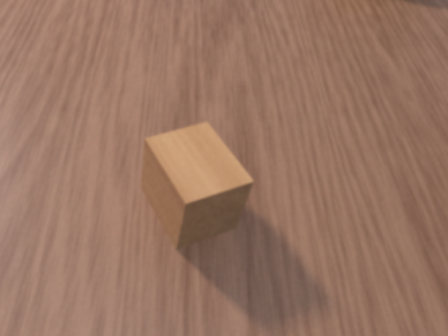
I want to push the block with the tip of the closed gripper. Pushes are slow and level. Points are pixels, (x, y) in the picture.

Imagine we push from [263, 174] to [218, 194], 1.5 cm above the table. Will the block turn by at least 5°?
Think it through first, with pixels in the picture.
In the picture, it goes mostly left.
The center of mass is at [191, 184].
The push's line passes below the center of mass.
Pushing left, below the center of mass, turns it clockwise.
Answer: Yes.
